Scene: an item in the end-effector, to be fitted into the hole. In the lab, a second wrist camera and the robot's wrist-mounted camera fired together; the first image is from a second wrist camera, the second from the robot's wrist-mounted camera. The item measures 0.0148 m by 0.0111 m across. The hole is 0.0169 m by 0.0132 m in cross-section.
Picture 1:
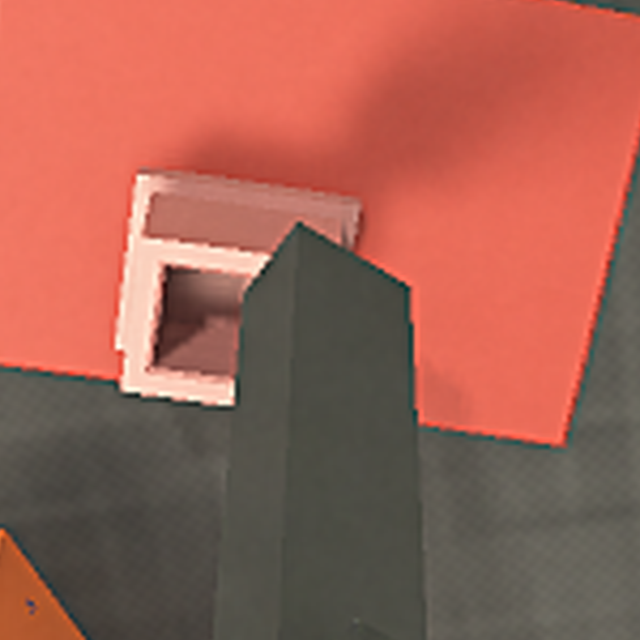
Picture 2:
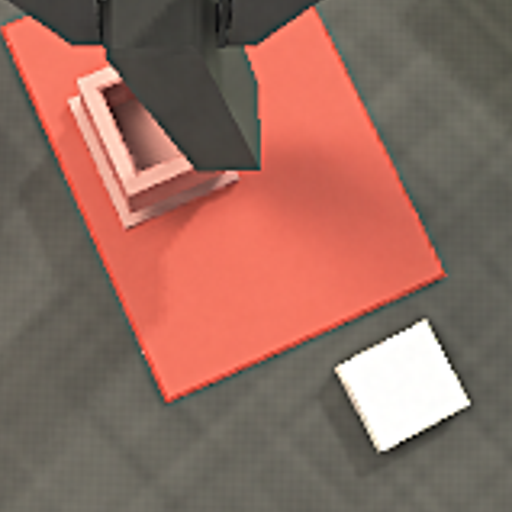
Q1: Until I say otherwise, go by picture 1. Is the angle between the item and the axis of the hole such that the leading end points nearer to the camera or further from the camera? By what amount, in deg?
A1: nearer, 9 degrees
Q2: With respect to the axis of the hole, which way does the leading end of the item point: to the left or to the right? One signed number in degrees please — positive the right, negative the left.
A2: 1
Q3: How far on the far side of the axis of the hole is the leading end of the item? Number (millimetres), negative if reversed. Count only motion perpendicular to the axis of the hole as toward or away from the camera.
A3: -9.0
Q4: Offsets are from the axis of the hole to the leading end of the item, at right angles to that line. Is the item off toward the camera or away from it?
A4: toward
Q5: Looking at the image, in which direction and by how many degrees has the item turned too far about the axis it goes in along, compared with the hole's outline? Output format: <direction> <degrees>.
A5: clockwise 24
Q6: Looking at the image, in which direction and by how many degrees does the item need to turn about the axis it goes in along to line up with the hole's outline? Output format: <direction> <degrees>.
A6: counterclockwise 24
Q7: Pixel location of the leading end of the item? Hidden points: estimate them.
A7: (326, 285)
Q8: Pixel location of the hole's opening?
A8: (229, 329)
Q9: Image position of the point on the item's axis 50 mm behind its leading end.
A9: (320, 575)
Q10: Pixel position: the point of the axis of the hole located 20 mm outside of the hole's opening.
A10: (223, 402)
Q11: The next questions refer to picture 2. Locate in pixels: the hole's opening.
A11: (152, 115)
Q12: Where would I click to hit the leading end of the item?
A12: (228, 129)
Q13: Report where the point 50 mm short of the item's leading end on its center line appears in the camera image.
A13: (191, 62)
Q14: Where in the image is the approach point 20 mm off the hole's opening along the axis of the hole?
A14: (151, 83)
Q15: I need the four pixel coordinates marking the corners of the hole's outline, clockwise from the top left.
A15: (99, 89), (166, 60), (205, 143), (137, 172)
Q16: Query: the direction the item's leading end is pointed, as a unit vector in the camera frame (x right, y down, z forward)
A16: [0.15, 0.13, 0.98]
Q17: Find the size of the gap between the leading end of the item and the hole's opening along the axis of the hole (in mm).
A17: 7.8 mm
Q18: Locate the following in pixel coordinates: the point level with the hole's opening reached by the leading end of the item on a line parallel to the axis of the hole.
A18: (226, 140)
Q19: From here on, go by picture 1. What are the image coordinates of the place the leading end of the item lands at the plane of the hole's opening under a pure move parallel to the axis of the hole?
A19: (326, 260)
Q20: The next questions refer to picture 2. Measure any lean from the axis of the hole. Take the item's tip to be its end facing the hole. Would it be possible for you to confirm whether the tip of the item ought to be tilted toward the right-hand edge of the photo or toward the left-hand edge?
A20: It ought to be tilted toward the left-hand edge.
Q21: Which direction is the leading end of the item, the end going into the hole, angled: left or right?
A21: right
